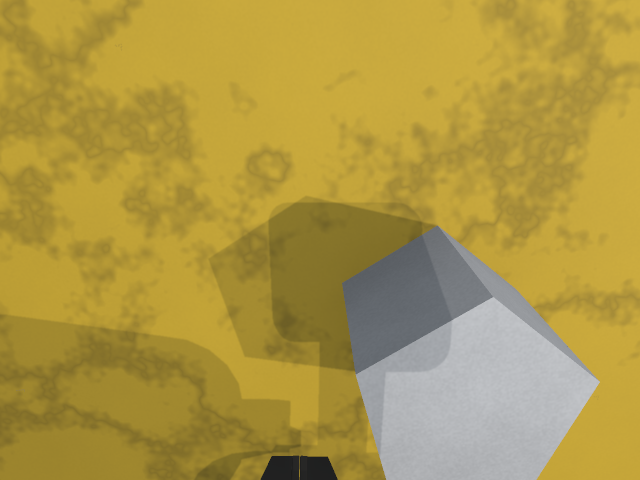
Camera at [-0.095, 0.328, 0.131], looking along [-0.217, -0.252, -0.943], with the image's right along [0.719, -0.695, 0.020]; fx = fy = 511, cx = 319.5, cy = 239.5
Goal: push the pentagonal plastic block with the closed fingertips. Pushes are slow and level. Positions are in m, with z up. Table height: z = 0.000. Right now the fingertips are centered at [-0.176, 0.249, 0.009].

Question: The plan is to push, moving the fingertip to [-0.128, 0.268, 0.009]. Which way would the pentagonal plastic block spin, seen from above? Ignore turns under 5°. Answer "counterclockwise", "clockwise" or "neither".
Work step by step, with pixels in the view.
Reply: The push goes from [299, 462] to [376, 324].
In the view, it goes mostly up.
The center of mass is at [445, 353]. Projected to the push's height, it's at [433, 327].
The push's line passes left of the center of mass.
Pushing up, left of the center of mass, turns it clockwise.
Answer: clockwise

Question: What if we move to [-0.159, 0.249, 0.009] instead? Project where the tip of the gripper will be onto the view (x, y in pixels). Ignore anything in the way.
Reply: [339, 430]

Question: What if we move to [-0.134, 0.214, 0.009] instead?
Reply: [483, 451]

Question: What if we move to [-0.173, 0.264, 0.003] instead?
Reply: [270, 414]
